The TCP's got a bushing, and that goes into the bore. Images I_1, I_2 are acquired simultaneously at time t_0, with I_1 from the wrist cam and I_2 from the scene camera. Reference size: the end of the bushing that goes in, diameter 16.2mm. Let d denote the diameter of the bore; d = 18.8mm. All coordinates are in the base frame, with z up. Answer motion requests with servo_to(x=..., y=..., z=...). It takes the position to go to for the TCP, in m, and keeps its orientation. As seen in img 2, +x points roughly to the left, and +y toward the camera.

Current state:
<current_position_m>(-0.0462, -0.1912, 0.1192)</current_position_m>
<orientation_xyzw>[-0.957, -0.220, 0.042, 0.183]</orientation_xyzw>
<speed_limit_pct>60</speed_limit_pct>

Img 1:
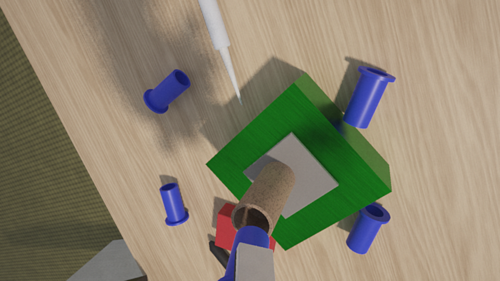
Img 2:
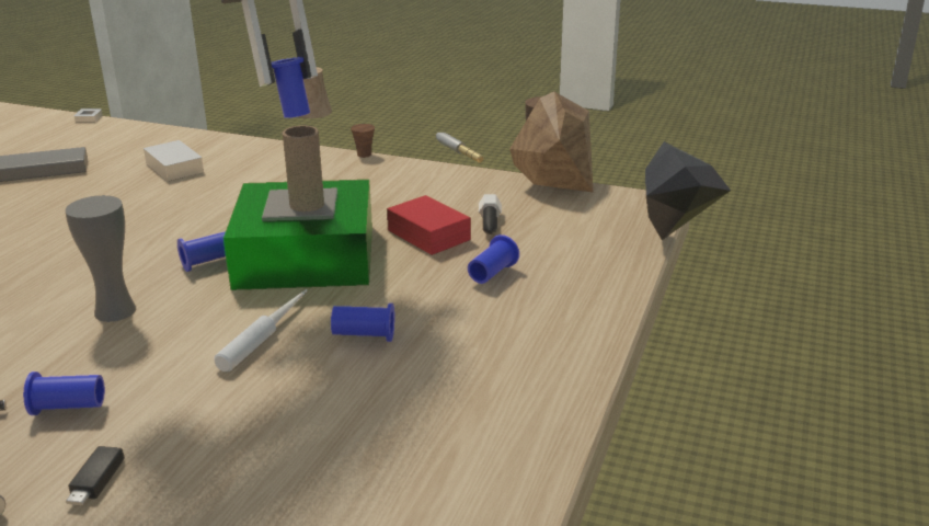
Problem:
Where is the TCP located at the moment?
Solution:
(-0.0462, -0.1912, 0.1192)
